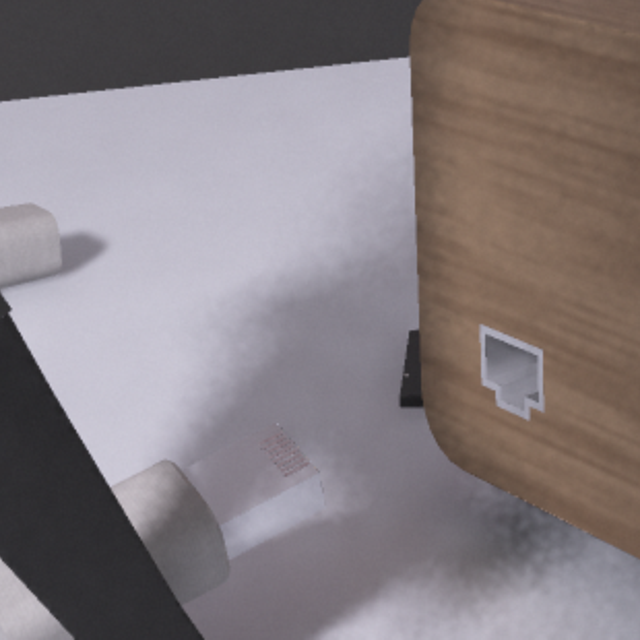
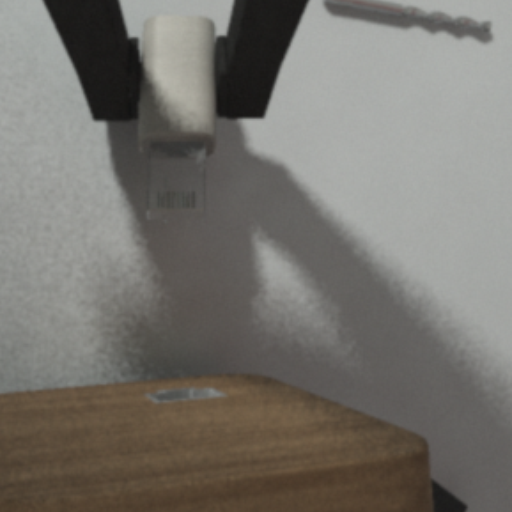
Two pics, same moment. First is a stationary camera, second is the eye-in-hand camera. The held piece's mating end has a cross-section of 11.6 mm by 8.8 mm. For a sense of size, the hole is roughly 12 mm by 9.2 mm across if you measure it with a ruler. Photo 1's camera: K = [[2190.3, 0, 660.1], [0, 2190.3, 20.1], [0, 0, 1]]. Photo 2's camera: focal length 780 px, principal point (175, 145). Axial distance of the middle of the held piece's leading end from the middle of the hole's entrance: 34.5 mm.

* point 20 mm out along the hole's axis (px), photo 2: (181, 289)
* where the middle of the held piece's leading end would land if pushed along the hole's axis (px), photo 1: (509, 395)

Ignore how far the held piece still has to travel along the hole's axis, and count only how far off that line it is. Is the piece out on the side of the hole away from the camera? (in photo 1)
Yes

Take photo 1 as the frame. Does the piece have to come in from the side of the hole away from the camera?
Yes
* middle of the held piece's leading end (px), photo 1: (301, 463)
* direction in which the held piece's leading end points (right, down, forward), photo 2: [-0.02, 0.92, -0.39]

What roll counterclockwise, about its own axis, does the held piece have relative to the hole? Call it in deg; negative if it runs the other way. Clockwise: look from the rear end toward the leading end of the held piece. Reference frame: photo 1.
-17
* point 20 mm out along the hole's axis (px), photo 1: (395, 404)

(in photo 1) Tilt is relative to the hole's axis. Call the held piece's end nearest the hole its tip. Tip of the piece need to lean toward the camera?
No

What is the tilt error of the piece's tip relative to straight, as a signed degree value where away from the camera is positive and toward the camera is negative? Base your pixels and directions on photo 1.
-13°
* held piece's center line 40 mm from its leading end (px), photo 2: (179, 43)
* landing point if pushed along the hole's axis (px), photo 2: (182, 390)

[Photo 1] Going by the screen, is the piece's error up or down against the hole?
The error is down on the screen.

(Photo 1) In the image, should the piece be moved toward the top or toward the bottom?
Top
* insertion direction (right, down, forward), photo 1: [0.74, -0.15, 0.65]
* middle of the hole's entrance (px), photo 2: (185, 395)
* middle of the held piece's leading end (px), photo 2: (176, 215)
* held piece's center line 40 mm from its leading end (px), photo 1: (16, 614)
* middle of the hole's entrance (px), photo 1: (511, 367)

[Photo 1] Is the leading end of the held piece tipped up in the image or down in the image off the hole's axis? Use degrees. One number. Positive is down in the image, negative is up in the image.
-9

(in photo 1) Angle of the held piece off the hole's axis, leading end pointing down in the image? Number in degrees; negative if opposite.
-9

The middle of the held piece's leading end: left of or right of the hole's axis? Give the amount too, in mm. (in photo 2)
left, 0.5 mm

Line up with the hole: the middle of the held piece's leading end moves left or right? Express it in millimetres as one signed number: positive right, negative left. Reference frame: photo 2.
0.5

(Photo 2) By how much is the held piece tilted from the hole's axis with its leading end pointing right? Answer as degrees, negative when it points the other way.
-3

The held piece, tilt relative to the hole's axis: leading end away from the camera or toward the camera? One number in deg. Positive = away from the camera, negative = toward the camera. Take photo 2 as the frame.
-16

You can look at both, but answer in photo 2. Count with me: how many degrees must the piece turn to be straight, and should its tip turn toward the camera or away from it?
16 degrees, away from the camera.
